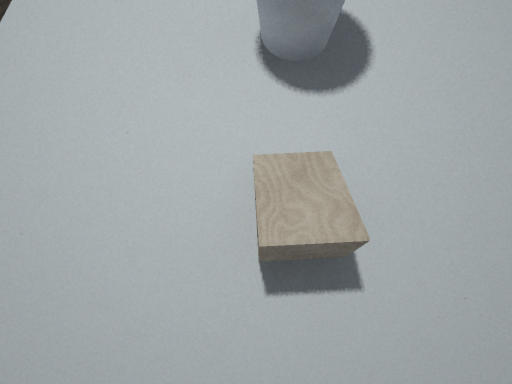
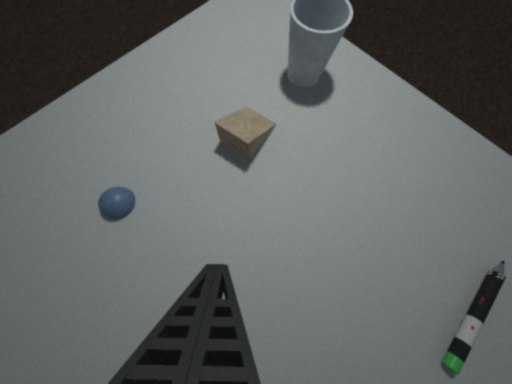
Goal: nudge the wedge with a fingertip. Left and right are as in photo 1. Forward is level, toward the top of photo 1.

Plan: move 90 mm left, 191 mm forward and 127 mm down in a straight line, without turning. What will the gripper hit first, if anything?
Nothing
